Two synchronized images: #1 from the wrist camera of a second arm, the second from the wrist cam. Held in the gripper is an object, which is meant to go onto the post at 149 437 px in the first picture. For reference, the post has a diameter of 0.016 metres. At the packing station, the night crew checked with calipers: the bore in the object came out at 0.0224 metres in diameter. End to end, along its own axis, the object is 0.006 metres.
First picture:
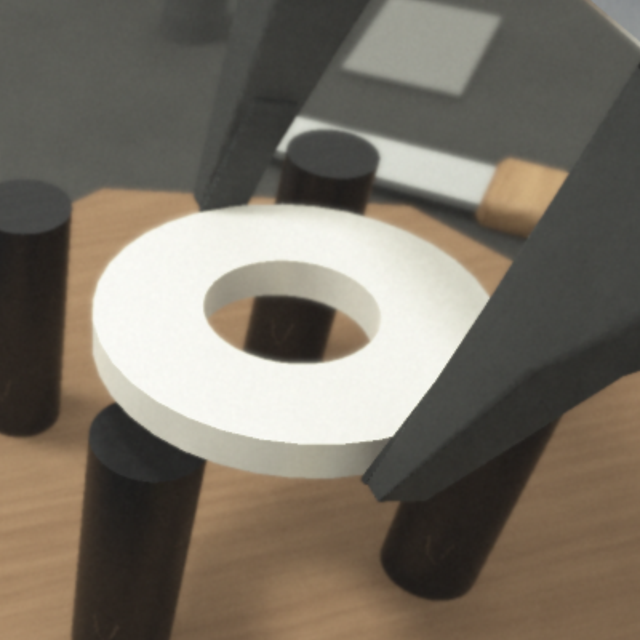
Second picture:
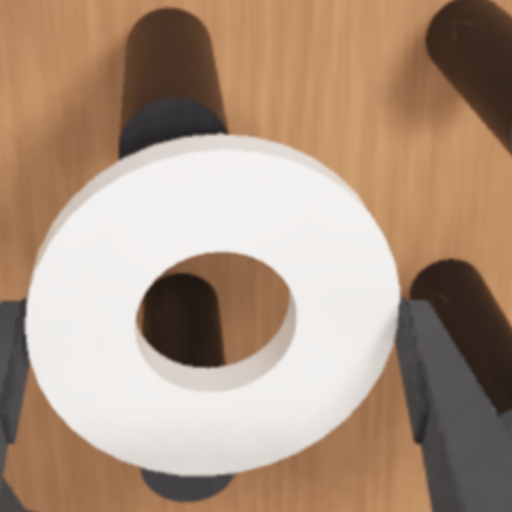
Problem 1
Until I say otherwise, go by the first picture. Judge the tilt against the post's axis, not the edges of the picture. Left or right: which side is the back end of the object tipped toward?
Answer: Left

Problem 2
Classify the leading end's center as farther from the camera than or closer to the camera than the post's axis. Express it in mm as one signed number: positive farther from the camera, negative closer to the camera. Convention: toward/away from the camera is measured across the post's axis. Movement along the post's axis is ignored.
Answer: 14.0

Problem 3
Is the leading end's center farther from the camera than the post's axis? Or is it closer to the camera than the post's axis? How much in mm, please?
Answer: Farther, 14.0 mm

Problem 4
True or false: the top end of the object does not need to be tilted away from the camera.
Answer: True

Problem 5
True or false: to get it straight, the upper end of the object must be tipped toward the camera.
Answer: True

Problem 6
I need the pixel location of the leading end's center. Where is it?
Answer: (284, 344)

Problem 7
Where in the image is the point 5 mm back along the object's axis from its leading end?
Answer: (290, 314)

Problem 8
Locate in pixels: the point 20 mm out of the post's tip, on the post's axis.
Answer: (166, 319)

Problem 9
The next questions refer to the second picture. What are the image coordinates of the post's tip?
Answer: (174, 151)

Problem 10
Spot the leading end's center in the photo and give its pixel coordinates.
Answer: (212, 301)

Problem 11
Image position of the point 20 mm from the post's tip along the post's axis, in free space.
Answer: (178, 218)

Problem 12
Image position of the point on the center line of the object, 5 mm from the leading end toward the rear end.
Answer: (216, 320)

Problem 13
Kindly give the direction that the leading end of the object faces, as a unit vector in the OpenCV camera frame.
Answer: [-0.11, -0.35, 0.93]

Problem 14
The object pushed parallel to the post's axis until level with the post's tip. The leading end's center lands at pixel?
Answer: (208, 272)

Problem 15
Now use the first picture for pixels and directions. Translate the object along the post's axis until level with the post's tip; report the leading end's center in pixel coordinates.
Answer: (273, 387)
